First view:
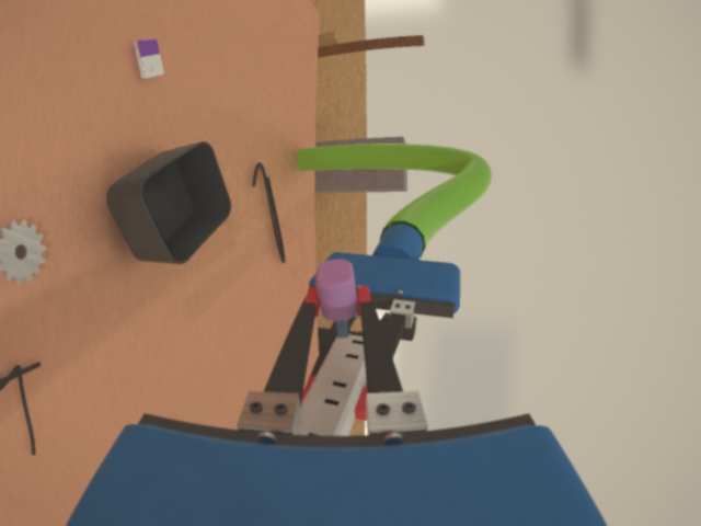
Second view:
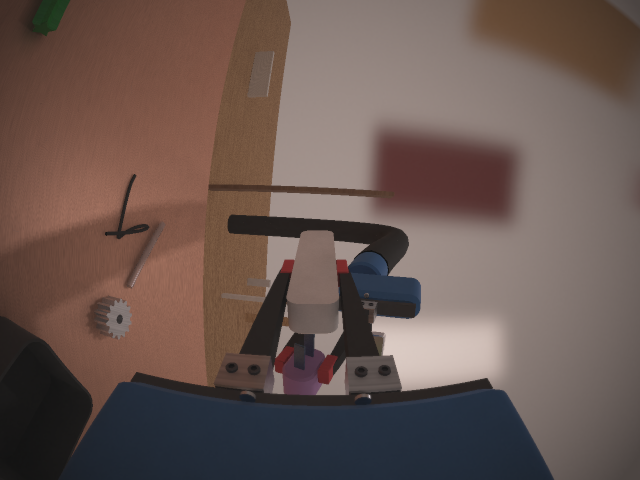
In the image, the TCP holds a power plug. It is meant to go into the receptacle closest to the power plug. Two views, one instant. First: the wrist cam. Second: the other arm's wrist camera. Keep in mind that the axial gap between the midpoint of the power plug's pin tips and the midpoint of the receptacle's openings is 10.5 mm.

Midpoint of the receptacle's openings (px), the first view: (355, 349)
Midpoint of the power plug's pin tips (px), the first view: (343, 330)
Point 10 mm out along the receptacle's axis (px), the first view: (354, 337)
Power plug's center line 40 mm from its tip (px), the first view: (334, 274)
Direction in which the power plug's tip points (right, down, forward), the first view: [0.09, 0.90, 0.43]
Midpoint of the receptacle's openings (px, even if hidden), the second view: (319, 320)
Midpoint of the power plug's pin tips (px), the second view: (304, 338)
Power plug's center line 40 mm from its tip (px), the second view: (304, 384)
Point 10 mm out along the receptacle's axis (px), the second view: (319, 334)
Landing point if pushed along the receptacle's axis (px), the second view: (303, 324)
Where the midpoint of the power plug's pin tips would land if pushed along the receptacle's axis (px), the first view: (344, 343)
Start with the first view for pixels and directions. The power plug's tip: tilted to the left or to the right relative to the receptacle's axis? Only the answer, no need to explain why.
Right
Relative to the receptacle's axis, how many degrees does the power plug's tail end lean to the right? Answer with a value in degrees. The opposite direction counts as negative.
-2
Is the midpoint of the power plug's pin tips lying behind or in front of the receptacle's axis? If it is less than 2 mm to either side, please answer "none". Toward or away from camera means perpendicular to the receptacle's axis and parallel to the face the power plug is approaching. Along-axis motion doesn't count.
Behind
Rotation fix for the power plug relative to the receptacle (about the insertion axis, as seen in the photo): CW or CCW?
CW
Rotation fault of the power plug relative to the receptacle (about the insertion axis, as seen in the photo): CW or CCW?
CCW
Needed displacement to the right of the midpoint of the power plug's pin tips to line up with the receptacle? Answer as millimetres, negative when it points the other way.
6.3
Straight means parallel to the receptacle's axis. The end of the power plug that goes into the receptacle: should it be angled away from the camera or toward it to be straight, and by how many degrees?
Away from the camera, 2°
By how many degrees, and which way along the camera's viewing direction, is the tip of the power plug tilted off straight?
2° toward the camera
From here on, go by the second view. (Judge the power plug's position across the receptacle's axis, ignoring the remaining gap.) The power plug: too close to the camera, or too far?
Too close
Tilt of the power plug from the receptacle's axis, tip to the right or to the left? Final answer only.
Right
